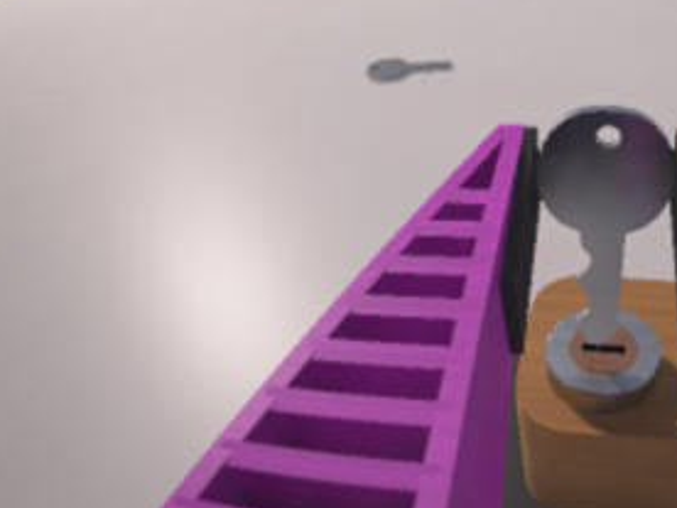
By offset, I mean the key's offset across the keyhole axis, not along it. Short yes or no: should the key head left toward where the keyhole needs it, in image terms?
No
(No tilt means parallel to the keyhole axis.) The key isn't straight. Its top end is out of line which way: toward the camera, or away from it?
away
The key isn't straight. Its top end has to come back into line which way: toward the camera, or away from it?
toward
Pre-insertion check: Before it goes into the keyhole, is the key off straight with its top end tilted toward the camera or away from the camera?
Its top end is tilted 10° away from the camera.
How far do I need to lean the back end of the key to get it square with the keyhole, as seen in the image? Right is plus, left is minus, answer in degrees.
-2°
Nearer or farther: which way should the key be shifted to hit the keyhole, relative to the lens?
Farther
